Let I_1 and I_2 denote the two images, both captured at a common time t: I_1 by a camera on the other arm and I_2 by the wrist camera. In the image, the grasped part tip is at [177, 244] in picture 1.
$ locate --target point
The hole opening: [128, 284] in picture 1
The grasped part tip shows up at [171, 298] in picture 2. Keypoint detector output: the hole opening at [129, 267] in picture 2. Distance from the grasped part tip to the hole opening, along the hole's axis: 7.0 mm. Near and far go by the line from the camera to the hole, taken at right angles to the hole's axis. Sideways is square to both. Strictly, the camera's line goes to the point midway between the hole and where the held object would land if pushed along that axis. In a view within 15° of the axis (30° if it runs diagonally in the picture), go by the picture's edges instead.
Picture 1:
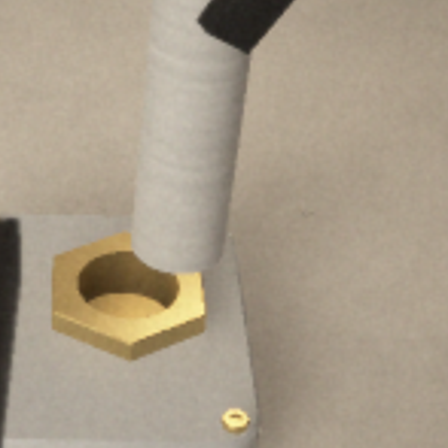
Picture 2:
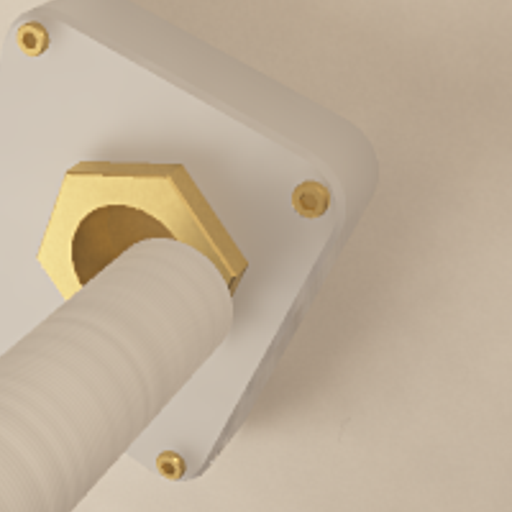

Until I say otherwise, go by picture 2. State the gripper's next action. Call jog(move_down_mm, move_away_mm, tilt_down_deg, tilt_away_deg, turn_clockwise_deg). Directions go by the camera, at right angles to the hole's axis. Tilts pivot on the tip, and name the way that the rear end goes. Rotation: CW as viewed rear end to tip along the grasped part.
jog(-7.6, 7.5, 0, 1, 0)
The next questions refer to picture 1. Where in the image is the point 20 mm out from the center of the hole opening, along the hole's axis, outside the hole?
[134, 206]
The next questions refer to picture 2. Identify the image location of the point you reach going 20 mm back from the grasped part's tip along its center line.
[102, 365]
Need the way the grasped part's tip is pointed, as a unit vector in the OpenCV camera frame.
[0.54, -0.40, 0.74]
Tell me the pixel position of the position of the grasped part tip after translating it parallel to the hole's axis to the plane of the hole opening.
[192, 277]
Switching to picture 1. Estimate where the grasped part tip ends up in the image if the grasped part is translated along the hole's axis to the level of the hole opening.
[174, 270]
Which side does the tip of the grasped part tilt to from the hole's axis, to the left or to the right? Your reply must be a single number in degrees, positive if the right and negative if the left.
0
